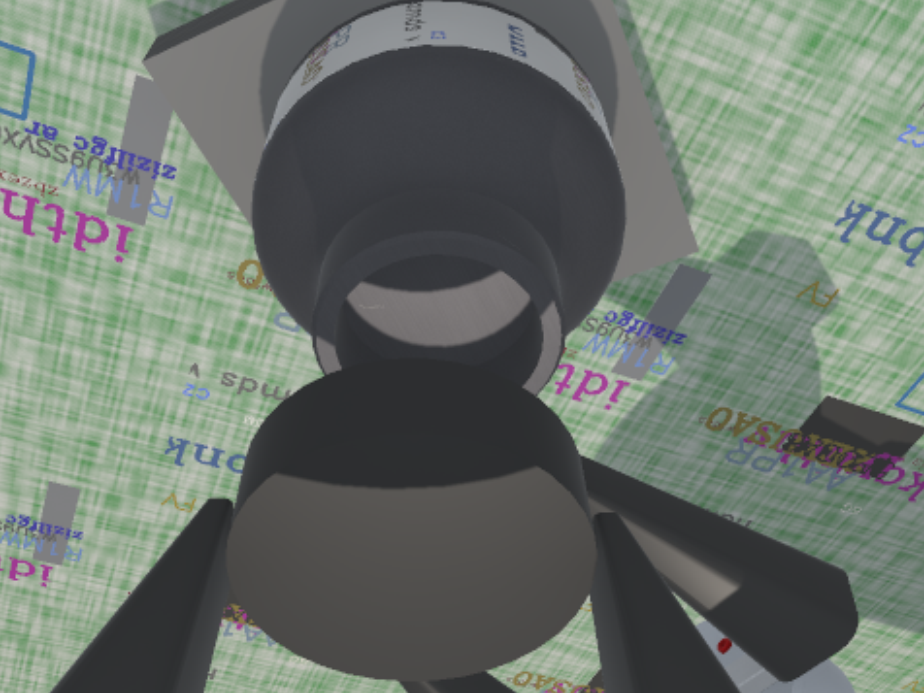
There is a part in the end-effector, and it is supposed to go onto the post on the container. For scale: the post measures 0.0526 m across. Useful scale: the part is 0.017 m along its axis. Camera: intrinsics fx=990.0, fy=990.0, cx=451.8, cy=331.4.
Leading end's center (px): (413,490)
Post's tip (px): (438,342)
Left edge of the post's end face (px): (316,340)
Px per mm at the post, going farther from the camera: 3.8
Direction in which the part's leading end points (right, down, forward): [-0.02, -0.59, 0.81]
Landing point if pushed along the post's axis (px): (418,336)
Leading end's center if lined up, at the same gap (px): (438,497)
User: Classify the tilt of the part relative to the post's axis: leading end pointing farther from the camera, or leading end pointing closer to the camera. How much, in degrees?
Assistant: 1 deg farther
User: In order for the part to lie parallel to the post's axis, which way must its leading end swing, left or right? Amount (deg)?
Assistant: 1 deg right
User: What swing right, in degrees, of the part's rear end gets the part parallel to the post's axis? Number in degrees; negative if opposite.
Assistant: -1
